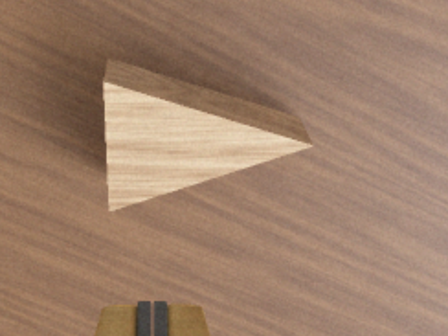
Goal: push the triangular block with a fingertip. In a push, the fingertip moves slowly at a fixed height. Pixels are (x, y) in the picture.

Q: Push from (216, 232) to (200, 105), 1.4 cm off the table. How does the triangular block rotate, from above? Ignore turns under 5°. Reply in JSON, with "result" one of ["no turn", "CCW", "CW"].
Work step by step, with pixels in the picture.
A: In the picture, it goes mostly up.
The center of mass is at (174, 132).
The push's line passes right of the center of mass.
Pushing up, right of the center of mass, turns it counterclockwise.
Answer: {"result": "CCW"}
